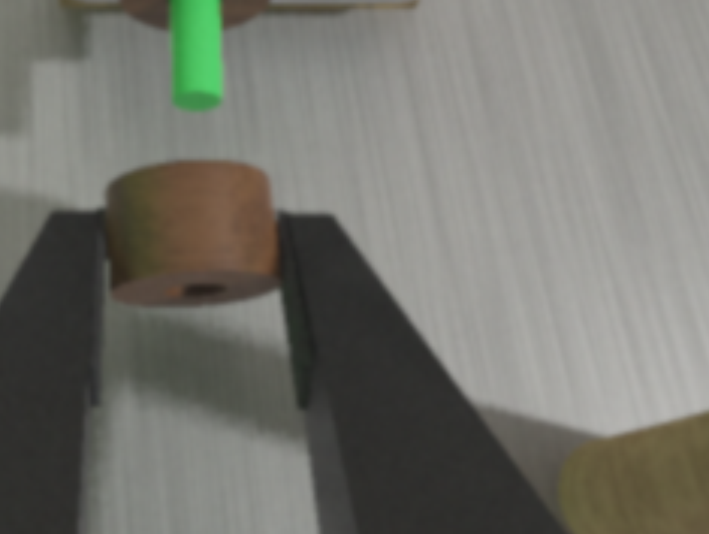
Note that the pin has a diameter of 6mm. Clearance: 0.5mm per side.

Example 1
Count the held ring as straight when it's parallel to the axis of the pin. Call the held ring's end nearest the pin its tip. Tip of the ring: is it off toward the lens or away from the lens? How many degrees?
Toward the lens, 3°
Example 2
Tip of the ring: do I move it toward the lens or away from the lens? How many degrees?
Away from the lens, 3°
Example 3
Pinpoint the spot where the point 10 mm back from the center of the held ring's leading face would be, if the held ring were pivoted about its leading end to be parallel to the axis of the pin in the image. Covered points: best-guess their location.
(188, 271)
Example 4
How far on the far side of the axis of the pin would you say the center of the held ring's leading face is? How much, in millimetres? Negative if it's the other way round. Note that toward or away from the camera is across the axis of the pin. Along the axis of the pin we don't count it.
0.1
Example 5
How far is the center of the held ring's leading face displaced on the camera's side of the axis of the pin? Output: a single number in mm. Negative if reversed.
-0.1
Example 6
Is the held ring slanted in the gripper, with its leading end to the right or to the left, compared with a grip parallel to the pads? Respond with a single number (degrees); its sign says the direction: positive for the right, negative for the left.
-4
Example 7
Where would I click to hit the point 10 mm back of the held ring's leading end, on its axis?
(194, 272)
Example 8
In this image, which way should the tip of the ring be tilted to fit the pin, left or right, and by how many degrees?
Right, 4 degrees
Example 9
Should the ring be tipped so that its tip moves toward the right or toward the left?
Its tip should move toward the right.
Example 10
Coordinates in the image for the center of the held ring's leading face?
(187, 185)
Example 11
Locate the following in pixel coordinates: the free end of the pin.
(197, 101)
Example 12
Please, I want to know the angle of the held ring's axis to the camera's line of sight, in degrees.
73°
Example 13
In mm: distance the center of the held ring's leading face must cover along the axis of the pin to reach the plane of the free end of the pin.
10.4 mm
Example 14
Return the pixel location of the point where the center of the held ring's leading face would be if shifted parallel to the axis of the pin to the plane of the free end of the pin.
(185, 102)
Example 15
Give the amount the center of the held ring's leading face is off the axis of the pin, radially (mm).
1.4 mm
